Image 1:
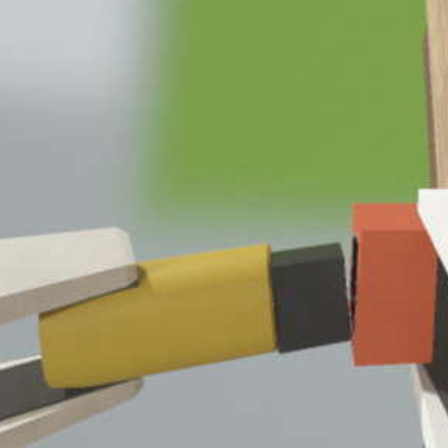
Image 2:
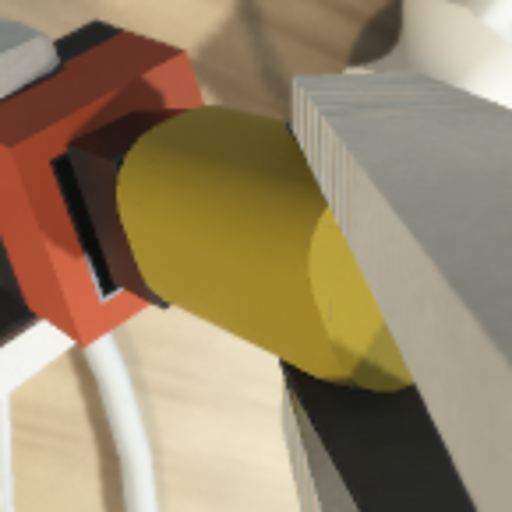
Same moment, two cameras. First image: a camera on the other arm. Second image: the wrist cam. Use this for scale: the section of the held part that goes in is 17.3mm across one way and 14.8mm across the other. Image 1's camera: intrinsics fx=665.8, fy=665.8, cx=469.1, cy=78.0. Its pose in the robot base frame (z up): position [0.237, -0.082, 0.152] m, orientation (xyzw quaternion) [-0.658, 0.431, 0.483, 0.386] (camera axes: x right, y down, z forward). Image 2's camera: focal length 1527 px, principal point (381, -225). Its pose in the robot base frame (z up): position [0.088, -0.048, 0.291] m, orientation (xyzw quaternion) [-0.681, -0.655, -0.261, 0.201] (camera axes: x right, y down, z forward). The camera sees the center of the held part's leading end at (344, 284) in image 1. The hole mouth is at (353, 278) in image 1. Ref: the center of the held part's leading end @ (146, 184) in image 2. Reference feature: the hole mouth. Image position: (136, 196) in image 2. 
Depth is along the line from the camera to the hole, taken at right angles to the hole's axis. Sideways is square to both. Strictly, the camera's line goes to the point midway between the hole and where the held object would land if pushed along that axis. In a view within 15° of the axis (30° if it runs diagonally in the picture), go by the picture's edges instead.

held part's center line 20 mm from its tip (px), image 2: (224, 212)

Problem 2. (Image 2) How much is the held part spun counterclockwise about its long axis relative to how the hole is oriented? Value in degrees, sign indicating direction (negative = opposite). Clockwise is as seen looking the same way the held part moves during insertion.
-3

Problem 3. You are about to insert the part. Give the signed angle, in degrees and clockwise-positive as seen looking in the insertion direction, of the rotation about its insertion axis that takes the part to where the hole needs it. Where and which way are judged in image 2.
-3°
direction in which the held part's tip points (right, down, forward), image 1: [0.96, -0.08, 0.27]
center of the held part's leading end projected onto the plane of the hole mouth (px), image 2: (138, 180)
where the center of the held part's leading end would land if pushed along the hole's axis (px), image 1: (353, 284)
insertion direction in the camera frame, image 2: [-0.61, -0.03, 0.79]
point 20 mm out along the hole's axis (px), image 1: (252, 280)

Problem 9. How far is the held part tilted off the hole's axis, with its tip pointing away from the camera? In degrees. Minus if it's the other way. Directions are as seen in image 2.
+7

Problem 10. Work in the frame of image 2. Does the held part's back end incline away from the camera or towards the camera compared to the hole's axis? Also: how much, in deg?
7° towards
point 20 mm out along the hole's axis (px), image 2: (227, 243)

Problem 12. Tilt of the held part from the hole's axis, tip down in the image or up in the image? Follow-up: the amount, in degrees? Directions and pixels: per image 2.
3° down

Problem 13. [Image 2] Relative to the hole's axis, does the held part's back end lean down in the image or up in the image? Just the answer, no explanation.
up
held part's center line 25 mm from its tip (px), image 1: (215, 305)
